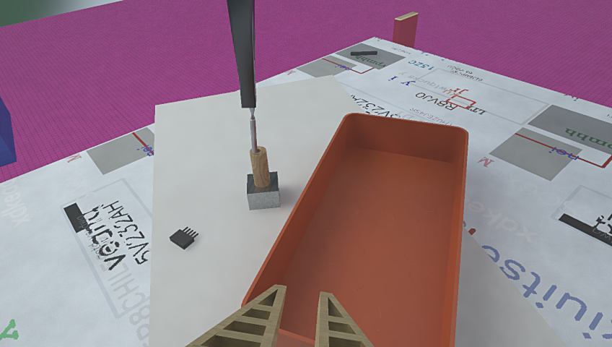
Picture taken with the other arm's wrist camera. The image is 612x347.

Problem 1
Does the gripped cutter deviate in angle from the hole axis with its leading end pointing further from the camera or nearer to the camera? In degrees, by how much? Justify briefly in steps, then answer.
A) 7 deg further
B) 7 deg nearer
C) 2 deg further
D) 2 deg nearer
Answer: If it were straight, the gripped cutter would be seen about 55° from end-on
It's seen about 62° from end-on
Its top leans 62 - 55 = 7° further from the camera, so its leading end points nearer to the camera
=> B
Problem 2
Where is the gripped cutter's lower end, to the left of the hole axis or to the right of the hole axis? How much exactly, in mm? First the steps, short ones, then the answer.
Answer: Leading end at (254, 152), hole at (257, 150)
Gap along the axis ≈ 1.4 mm
Pushed straight in, it lands at (255, 153)
Its miss has a component of 3.2 px to the left
Scale that way ≈ 1.14 px/mm
Offset = 3.2 / 1.14 = 2.8 mm
=> left, 2.8 mm
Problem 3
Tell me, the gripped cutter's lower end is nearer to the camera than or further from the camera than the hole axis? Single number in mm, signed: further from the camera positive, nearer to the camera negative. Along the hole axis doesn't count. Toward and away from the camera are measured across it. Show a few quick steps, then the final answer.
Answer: Leading end at (254, 152), hole at (257, 150)
Gap along the axis ≈ 1.4 mm
Pushed straight in, it lands at (255, 153)
Its miss has a component of 2.4 px nearer to the camera
Scale that way ≈ 0.65 px/mm
Offset = 2.4 / 0.65 = 3.7 mm
=> -3.7
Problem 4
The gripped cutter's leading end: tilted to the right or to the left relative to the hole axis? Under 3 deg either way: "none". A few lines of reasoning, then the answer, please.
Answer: Leading end at (254, 152)
30 mm back along its center line: (252, 120)
If it were straight, that would be at (250, 122)
The difference has a component of 2.8 px to the right
At about 1.21 px/mm, that's 2.8 / 1.21 = 2.3 mm
Its top leans asin(2.3 / 30) = 4° that way, so its leading end points to the left
=> left
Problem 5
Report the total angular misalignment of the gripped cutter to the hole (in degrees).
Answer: 8 deg
